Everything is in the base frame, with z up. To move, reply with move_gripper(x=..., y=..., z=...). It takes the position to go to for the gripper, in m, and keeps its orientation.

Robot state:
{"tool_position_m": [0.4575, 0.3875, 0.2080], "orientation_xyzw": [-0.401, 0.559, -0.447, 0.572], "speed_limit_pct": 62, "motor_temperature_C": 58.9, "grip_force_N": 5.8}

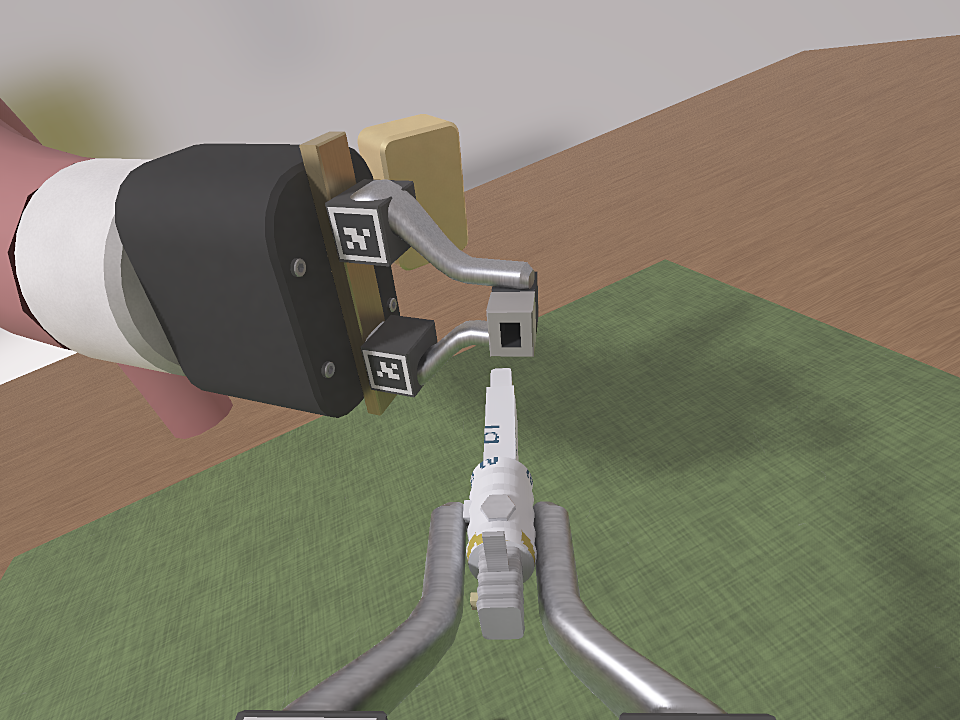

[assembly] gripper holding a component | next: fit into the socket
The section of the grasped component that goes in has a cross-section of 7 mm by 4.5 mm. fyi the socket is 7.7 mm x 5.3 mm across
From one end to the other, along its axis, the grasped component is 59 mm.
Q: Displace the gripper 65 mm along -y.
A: move_gripper(x=0.4575, y=0.3225, z=0.2080)
